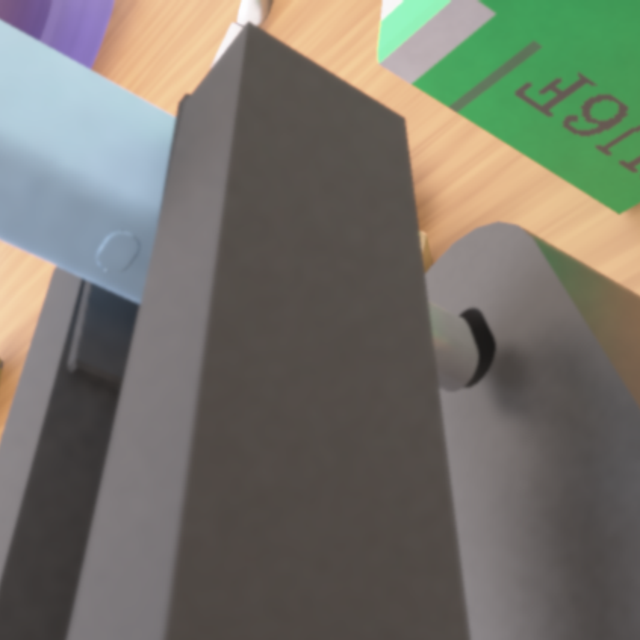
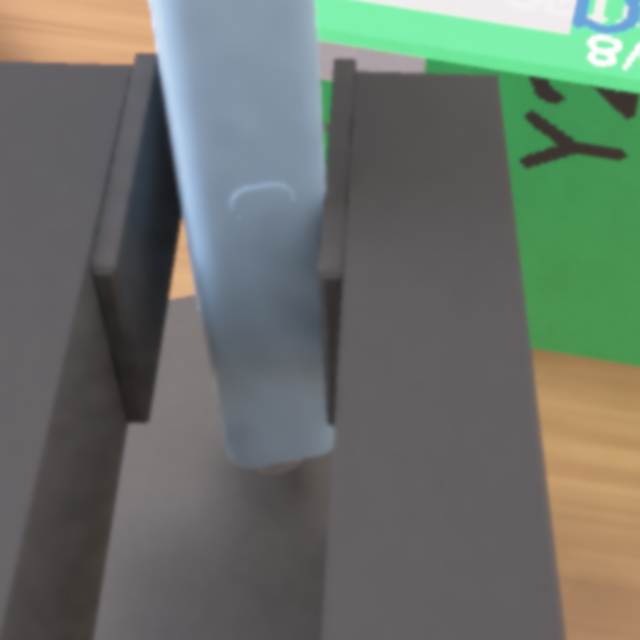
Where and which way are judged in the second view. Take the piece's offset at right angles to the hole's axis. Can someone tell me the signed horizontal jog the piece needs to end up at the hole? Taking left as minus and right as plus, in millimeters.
-0.7 mm
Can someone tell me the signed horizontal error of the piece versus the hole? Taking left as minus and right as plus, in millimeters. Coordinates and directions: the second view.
+0.7 mm
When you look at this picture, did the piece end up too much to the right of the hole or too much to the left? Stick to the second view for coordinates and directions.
right
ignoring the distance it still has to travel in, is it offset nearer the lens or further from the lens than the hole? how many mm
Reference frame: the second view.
nearer the lens, 2.7 mm
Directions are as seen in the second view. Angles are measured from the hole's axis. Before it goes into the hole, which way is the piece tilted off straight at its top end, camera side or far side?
Far side
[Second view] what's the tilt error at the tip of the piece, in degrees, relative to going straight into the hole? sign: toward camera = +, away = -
+2°
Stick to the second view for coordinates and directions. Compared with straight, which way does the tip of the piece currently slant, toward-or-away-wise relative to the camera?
Toward the camera
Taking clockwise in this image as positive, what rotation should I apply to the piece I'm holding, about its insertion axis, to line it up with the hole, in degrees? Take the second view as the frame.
-3°
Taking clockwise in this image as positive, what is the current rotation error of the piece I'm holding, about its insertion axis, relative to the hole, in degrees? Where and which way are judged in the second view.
+3°
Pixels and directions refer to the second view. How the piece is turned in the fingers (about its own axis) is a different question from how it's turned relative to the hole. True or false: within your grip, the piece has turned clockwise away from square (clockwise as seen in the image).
False
